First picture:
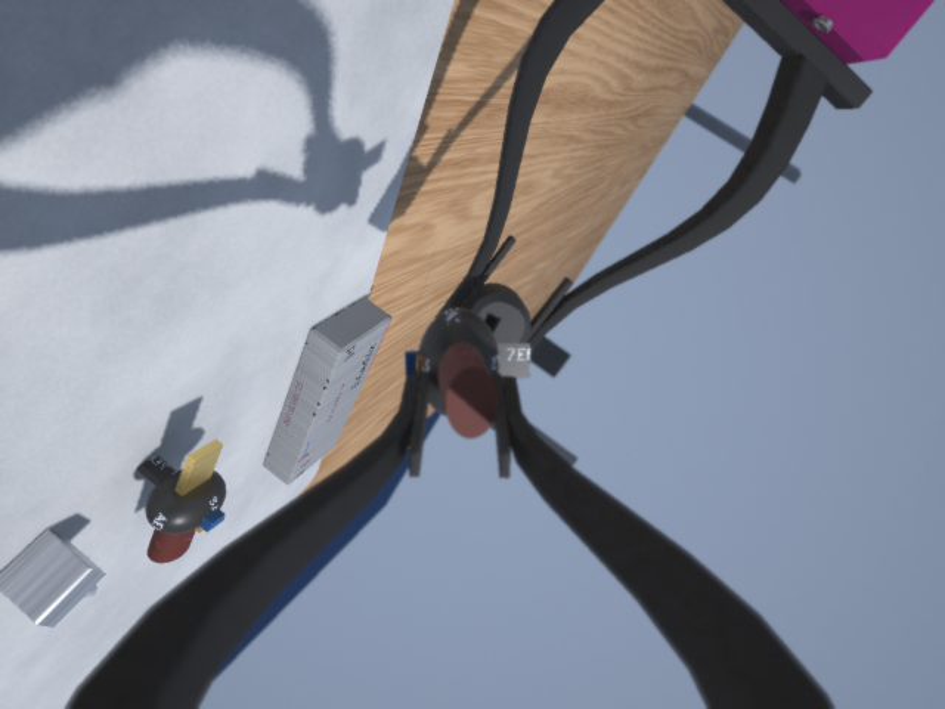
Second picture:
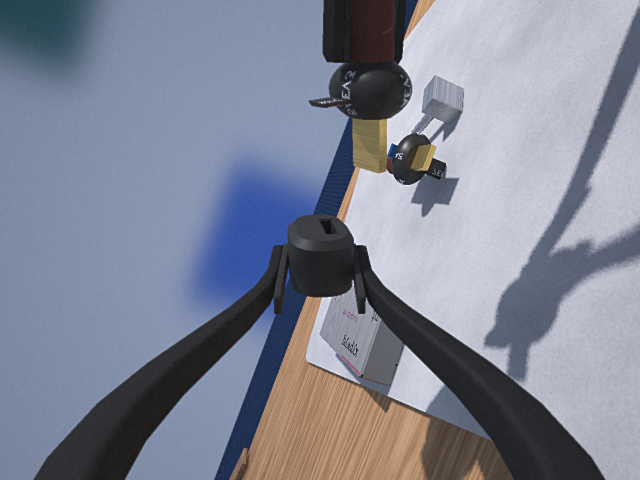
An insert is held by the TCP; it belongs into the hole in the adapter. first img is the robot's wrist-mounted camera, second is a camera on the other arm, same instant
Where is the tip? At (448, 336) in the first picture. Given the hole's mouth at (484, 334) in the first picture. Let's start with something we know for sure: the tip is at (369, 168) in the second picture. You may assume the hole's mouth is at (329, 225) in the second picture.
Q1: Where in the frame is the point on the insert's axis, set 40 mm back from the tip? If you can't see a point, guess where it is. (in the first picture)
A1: (469, 396)
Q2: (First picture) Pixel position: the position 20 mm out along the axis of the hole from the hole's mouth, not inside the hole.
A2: (491, 357)
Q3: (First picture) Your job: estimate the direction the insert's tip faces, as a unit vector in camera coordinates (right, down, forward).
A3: [-0.14, -0.31, 0.94]
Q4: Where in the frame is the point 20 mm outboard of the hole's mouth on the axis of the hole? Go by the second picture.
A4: (329, 157)
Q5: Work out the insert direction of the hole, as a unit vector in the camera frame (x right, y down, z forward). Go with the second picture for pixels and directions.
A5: [0.00, 0.92, 0.39]
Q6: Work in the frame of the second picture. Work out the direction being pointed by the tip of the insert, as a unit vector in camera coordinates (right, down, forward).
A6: [0.05, 0.90, 0.42]
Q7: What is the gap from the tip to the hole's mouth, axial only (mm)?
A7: 16 mm
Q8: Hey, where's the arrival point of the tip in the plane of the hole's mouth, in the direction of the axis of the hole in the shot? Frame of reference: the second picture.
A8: (367, 222)
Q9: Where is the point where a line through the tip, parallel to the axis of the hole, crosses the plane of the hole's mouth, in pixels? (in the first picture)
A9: (445, 319)
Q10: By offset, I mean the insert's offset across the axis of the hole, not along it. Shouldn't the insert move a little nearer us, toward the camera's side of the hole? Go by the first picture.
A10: No
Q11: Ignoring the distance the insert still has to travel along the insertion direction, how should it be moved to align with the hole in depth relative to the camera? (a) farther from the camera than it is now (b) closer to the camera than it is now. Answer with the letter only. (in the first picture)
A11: a
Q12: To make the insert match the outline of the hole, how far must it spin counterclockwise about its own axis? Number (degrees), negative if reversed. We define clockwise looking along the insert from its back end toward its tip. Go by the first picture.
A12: -26
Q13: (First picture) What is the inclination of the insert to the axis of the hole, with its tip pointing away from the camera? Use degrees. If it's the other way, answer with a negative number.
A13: -1
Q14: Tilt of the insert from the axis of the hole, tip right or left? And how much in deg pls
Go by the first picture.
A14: Left, 4°
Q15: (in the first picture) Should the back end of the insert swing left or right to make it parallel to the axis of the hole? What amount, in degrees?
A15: Left, 4°
